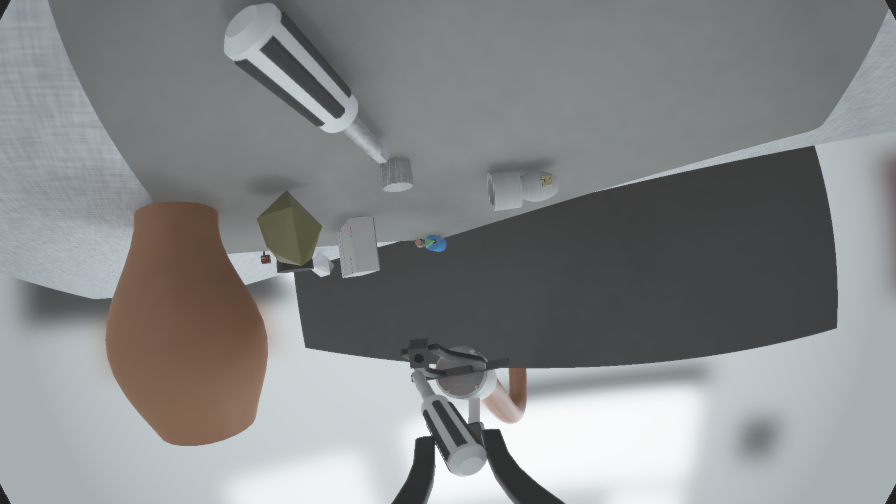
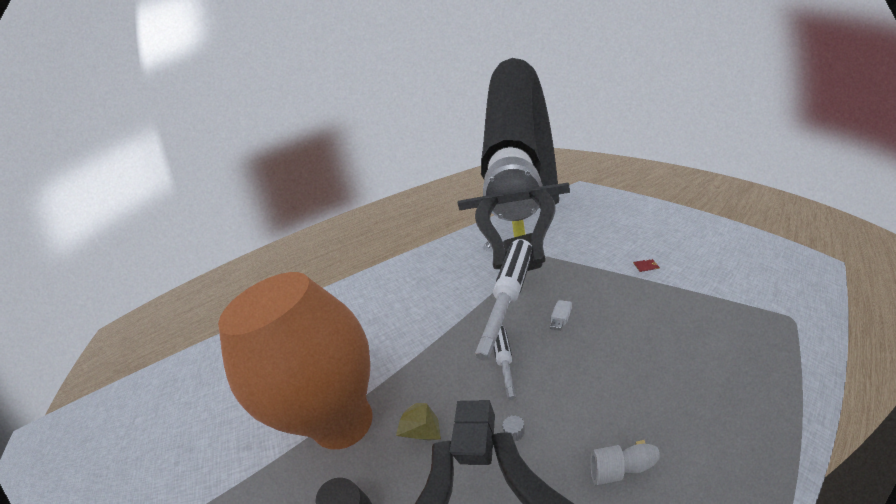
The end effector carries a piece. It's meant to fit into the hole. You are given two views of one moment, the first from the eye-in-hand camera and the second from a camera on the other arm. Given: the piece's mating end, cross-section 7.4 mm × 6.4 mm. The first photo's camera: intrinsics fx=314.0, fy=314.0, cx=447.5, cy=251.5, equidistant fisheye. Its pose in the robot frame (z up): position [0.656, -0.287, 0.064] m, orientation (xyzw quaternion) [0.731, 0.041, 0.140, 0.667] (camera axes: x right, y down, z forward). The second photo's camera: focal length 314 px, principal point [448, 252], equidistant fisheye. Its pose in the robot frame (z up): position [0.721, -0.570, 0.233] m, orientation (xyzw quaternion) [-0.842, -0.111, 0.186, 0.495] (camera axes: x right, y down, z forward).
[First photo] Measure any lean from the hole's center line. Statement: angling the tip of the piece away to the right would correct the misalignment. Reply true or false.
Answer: true
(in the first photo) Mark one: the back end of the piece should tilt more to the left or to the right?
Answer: left
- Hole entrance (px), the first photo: [418, 358]
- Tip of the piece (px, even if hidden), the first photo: [416, 374]
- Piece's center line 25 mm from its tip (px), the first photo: [426, 391]
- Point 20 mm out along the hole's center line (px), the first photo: [417, 369]
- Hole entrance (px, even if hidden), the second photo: [476, 408]
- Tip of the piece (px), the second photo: [481, 356]
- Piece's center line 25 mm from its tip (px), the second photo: [496, 319]
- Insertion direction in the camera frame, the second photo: [-0.14, 0.57, -0.81]
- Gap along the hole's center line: 28.0 mm
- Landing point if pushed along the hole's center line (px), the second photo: [476, 408]
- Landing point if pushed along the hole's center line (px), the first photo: [418, 358]
